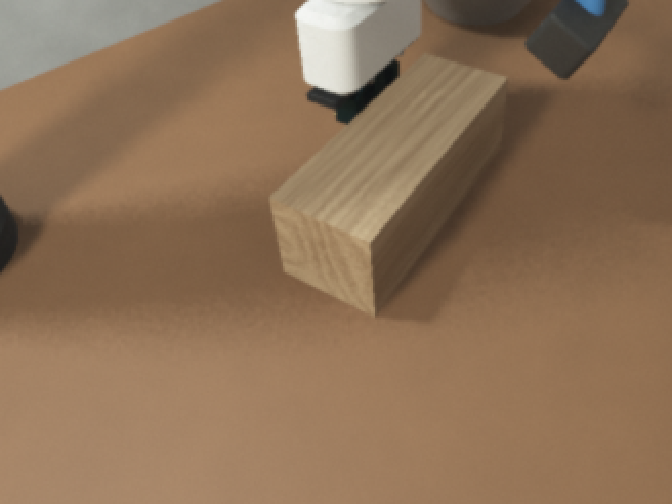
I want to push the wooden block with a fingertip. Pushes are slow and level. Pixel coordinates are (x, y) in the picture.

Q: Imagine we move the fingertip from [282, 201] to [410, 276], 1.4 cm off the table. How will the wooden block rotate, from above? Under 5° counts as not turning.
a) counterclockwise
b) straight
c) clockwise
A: a
